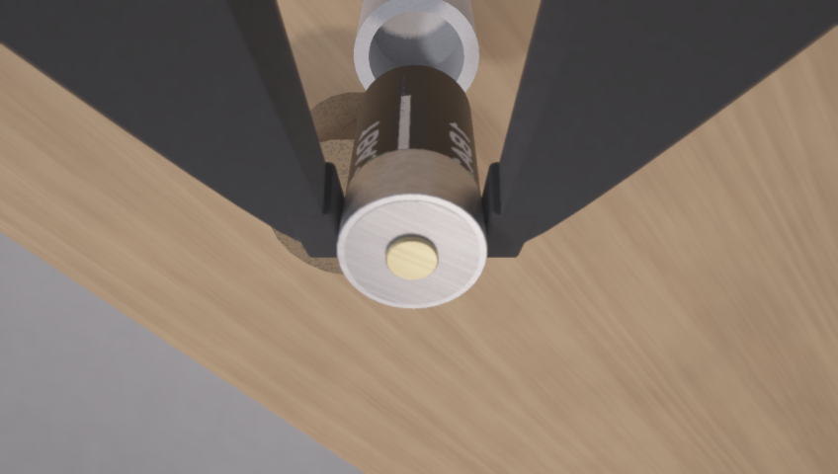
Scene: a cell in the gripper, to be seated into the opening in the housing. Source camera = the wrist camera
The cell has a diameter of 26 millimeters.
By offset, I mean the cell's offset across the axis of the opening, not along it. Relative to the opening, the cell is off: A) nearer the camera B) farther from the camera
A
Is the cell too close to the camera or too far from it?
Too close
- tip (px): (415, 117)
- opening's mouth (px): (416, 58)
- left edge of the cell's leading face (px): (359, 116)
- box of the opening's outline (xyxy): [368, 11, 463, 101]
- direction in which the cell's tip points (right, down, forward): [0.01, -0.62, 0.78]
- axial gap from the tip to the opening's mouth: 37.8 mm
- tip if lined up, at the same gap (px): (415, 124)
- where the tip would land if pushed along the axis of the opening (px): (415, 51)
